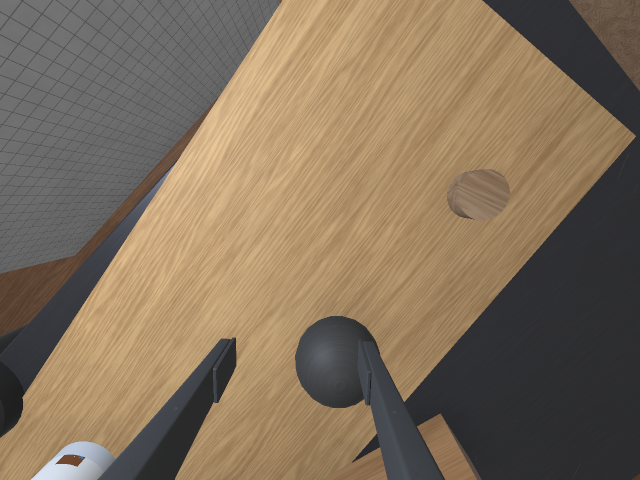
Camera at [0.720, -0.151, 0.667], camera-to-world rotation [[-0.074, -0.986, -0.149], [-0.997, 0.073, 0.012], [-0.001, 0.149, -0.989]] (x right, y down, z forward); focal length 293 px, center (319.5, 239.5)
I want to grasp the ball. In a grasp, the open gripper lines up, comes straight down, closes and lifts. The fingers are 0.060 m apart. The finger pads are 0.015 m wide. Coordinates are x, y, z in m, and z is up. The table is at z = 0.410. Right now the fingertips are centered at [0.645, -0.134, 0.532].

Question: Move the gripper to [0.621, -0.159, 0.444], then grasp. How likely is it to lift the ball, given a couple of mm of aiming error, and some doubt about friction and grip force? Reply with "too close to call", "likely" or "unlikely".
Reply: unlikely

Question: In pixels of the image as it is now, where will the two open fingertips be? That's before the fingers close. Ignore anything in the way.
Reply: [301, 318] and [376, 319]

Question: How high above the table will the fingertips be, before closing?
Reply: 0.034 m

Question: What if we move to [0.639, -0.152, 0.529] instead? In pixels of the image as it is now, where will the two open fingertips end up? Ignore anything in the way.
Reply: [275, 356] and [393, 358]

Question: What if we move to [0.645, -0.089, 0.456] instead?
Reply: [205, 302] and [284, 303]
